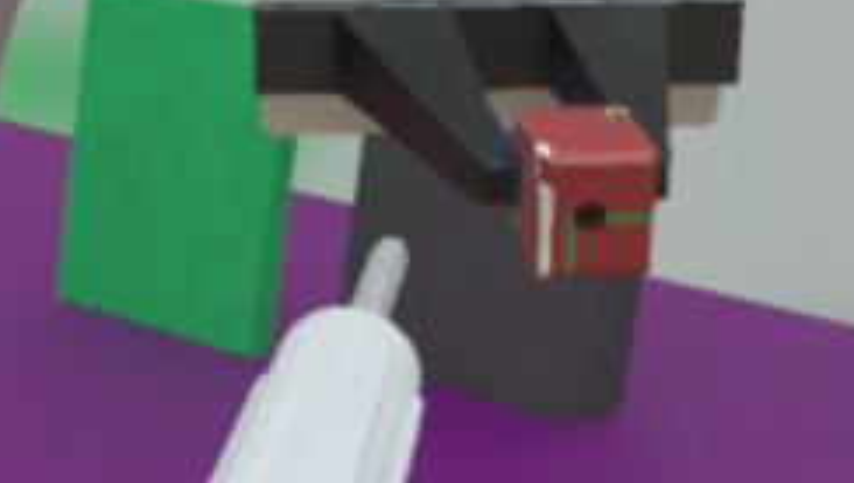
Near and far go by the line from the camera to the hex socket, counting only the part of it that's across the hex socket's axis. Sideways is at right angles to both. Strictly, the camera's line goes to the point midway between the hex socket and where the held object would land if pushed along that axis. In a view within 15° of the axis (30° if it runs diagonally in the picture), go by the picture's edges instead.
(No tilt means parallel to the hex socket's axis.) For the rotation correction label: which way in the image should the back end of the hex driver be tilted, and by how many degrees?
Right, 11°
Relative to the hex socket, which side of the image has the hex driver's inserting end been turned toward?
Right
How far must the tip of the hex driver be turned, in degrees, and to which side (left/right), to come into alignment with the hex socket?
11 degrees, left
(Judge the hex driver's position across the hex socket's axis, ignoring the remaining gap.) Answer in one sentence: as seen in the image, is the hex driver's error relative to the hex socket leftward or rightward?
Its error is leftward.
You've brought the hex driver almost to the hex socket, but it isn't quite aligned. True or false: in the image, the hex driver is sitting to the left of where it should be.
True
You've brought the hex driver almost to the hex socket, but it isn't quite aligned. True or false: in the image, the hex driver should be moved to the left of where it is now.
False
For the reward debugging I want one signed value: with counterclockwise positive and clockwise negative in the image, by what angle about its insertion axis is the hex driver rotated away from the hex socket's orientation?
18°
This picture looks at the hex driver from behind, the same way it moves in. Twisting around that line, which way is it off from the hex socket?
Counterclockwise.
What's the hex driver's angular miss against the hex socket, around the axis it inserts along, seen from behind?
18 degrees counterclockwise
